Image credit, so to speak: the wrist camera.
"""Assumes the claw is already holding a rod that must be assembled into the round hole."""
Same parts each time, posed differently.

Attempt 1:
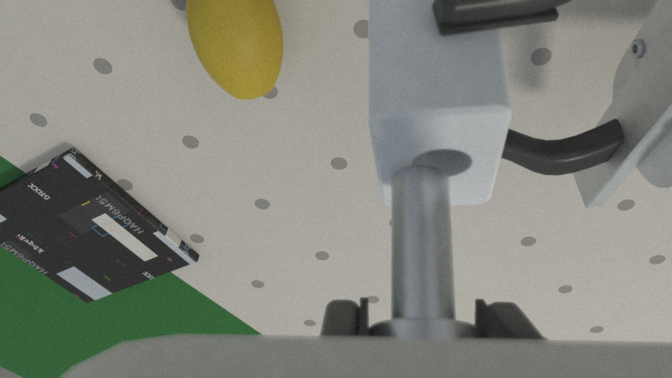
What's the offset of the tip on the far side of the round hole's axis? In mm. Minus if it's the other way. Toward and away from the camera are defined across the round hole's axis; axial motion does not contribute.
5.2
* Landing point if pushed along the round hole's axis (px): [419, 176]

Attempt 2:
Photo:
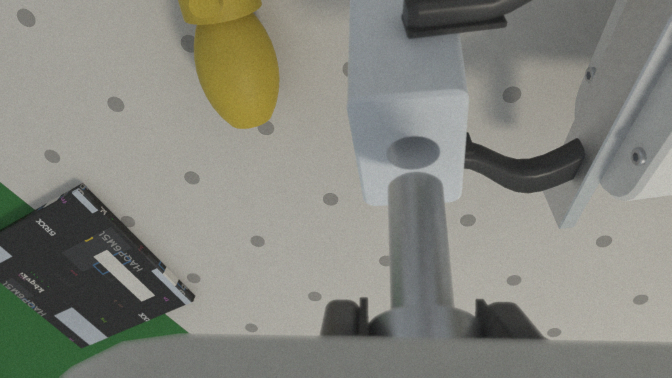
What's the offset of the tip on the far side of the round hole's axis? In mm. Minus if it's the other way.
0.0
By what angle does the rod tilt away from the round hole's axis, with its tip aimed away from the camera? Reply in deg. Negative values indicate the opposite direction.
0
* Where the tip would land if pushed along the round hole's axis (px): [413, 153]
